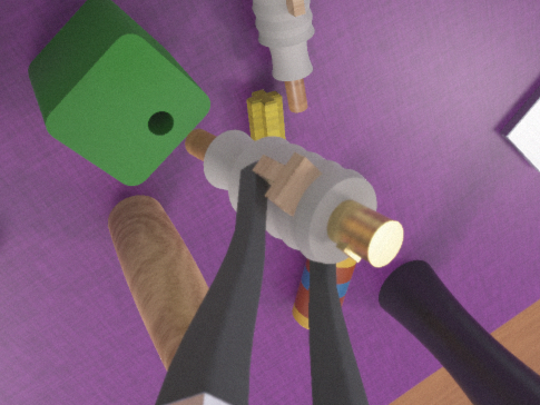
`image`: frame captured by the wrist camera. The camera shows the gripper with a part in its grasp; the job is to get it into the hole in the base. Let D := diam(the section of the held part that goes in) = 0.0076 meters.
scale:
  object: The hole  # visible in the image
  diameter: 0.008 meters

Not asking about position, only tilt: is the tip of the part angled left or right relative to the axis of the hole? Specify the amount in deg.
Left, 14 deg
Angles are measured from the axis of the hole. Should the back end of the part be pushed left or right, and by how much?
Left, 14°
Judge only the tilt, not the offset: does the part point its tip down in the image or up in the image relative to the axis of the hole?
Down
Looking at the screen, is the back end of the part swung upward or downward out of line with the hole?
upward
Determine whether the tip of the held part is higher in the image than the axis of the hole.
Yes
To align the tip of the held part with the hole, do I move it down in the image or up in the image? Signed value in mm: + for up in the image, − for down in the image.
-5.0
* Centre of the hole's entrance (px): (161, 123)
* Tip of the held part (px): (196, 141)
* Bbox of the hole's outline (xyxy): [148, 111, 173, 135]
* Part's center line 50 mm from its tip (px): (316, 206)
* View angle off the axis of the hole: 29 deg
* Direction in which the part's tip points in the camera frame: [-0.63, -0.34, 0.70]
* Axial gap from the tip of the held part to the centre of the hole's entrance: 24.8 mm
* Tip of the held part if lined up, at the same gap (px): (185, 160)
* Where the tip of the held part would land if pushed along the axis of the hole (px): (170, 106)
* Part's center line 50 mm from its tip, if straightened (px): (271, 242)
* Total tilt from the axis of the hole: 15 deg
